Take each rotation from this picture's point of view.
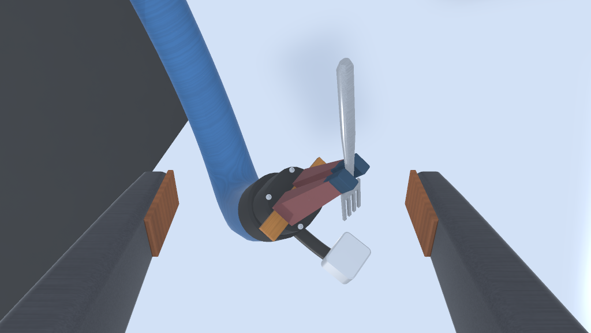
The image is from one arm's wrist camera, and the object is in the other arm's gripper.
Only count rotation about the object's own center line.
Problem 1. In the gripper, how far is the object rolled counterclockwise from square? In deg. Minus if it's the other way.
-10
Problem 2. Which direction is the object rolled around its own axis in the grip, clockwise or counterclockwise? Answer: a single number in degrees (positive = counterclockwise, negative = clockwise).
-10
